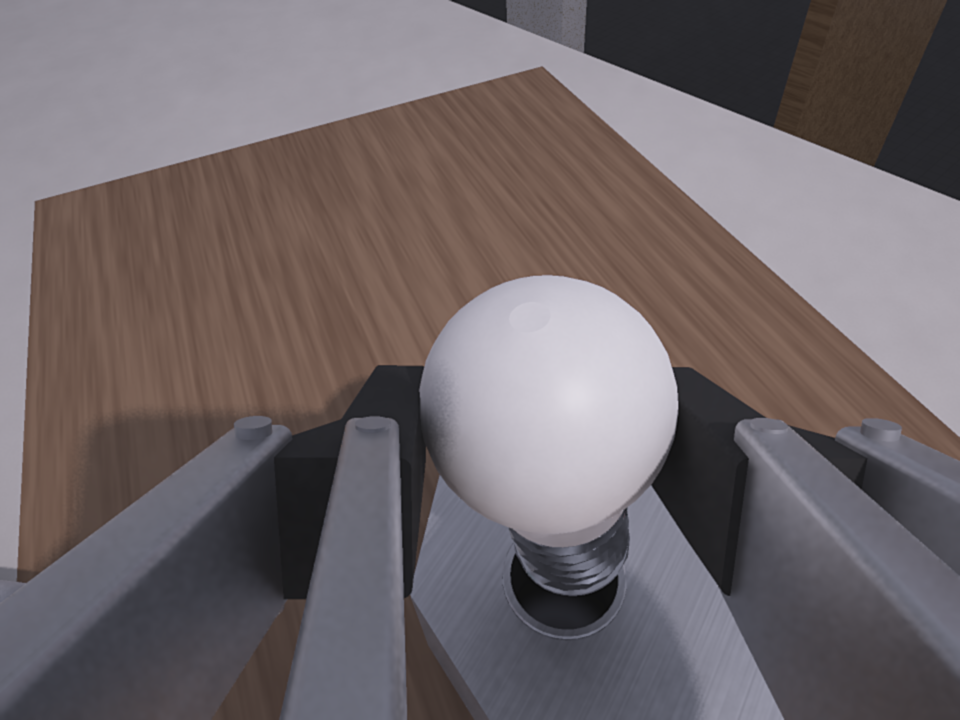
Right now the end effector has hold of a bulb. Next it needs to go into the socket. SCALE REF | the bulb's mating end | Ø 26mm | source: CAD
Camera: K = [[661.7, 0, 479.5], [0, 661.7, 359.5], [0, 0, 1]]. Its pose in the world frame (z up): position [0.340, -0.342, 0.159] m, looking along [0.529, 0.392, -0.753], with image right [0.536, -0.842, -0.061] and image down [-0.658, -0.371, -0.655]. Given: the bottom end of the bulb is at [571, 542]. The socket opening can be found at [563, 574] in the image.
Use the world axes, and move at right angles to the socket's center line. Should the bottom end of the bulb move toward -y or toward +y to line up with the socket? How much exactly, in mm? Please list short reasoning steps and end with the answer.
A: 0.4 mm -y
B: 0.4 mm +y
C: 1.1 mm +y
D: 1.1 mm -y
Move to the right ≈ -1.2 mm, along [0.39, -0.92, 0.00]
Move further from the camera ≈ 0.1 mm, along [0.92, 0.39, 0.00]
y: -1.2 × -0.92 + 0.1 × 0.39 = 1.1 mm
So: C
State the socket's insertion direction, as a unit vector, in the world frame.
[0.00, 0.00, -1.00]
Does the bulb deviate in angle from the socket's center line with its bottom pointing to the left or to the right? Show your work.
Bottom at [571, 542]
50 mm back along its center line: [548, 414]
If it were straight, that would be at [584, 410]
The difference has a component of 35.8 px to the left
At about 5.94 px/mm, that's 35.8 / 5.94 = 6.0 mm
Its tail end leans asin(6.0 / 50) = 7° that way, so its bottom points to the right
So: right
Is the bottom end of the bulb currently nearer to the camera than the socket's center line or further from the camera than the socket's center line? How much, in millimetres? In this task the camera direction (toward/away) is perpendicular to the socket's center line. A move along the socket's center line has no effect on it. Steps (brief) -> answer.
Bottom at [571, 542], socket at [563, 574]
Gap along the axis ≈ 18.7 mm
Pushed straight in, it lands at [568, 575]
Its miss has a component of 0.4 px nearer to the camera
Scale that way ≈ 3.88 px/mm
Offset = 0.4 / 3.88 = 0.1 mm
So: nearer, 0.1 mm
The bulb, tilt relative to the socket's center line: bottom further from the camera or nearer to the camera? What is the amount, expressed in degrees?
further, 2°
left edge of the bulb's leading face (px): [520, 537]
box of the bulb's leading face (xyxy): [520, 495, 624, 593]
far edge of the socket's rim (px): [568, 525]
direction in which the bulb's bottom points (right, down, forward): [0.18, 0.64, 0.75]
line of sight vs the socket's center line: 23°
